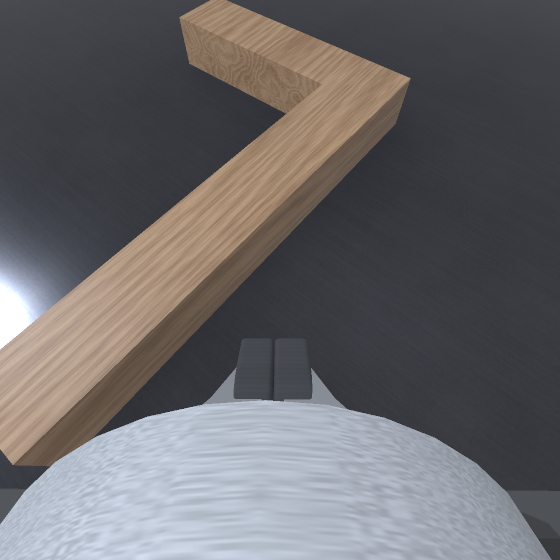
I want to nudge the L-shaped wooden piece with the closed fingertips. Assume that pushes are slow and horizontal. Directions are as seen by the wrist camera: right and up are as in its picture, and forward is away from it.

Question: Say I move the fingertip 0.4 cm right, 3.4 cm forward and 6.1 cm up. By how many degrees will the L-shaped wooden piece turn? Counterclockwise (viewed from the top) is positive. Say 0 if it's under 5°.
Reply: 0
